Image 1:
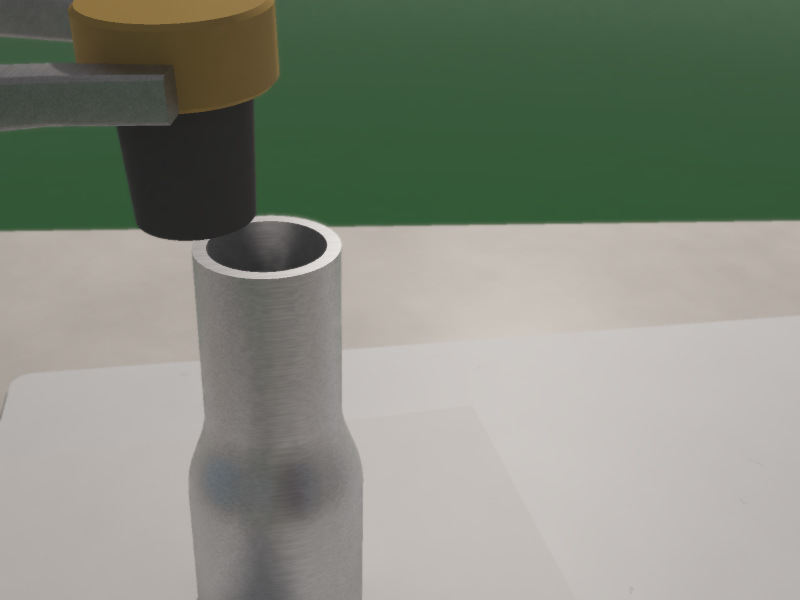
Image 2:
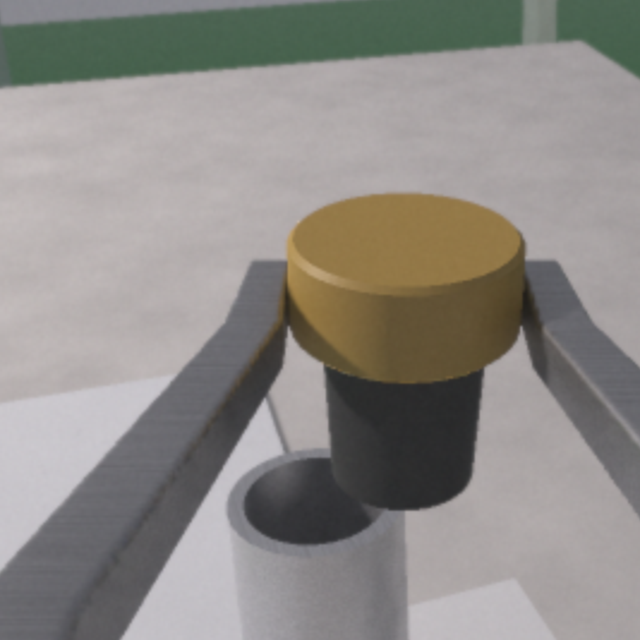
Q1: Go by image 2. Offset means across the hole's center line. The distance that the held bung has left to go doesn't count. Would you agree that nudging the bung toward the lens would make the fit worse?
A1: Yes

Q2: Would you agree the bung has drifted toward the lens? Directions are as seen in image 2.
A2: Yes

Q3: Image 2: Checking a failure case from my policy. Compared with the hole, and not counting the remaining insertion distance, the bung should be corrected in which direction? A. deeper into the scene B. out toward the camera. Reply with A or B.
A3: A

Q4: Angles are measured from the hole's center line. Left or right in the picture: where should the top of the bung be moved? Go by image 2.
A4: Left

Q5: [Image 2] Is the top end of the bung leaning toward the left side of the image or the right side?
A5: Right side

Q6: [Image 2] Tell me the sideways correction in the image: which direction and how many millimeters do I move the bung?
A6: Left, 16.2 mm
